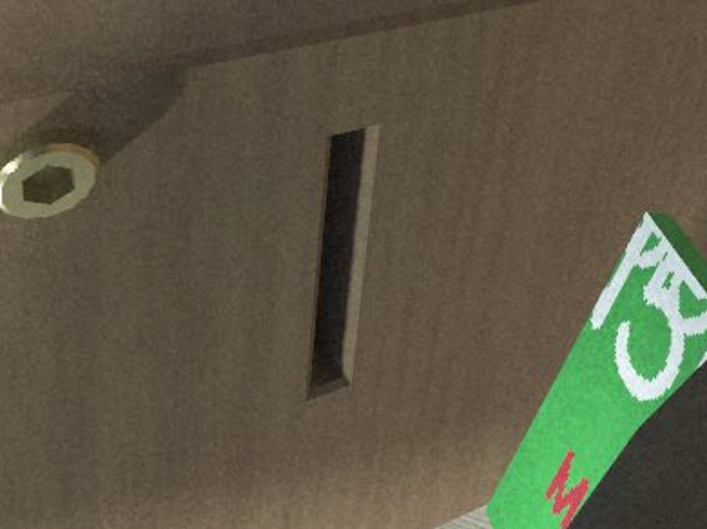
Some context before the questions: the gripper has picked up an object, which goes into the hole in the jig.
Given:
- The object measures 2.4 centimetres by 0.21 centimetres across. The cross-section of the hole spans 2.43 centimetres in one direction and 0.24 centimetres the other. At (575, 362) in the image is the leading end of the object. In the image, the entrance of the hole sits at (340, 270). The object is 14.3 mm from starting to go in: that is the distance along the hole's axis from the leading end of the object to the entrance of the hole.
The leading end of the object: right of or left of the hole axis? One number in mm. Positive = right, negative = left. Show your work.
Leading end at (575, 362), hole at (340, 270)
Gap along the axis ≈ 14.3 mm
Pushed straight in, it lands at (482, 219)
Its miss has a component of 149.1 px right
Scale that way ≈ 15.02 px/mm
Offset = 149.1 / 15.02 = 9.9 mm
So: +9.9

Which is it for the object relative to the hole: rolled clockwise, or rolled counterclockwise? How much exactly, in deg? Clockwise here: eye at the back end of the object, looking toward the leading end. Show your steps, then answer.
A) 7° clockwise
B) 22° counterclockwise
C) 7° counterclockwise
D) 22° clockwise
Across its leading end, its midline runs from (497, 507) to (657, 211)
Matched to the hole, that would run from (559, 496) to (594, 213)
So it's rolled about 22° clockwise
So: D

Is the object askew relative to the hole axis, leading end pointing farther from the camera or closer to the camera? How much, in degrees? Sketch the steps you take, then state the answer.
If it were straight, the object would be seen about 60° from end-on
It's seen about 49° from end-on
Its back end leans 60 - 49 = 11° closer to the camera, so its leading end points farther from the camera
So: Farther, 11°

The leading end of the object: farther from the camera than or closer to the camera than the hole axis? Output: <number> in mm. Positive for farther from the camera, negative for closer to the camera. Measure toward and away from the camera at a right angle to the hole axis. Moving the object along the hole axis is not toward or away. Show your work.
Leading end at (575, 362), hole at (340, 270)
Gap along the axis ≈ 14.3 mm
Pushed straight in, it lands at (482, 219)
Its miss has a component of 31.3 px farther from the camera
Scale that way ≈ 8.69 px/mm
Offset = 31.3 / 8.69 = 3.6 mm
So: +3.6

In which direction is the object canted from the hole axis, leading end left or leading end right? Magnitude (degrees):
Right, 3°

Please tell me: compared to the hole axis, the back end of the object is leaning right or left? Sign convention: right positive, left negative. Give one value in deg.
-3
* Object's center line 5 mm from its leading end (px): (606, 416)
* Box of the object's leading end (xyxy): [484, 209, 670, 507]
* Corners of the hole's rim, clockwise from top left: (334, 140), (371, 131), (345, 382), (312, 394)
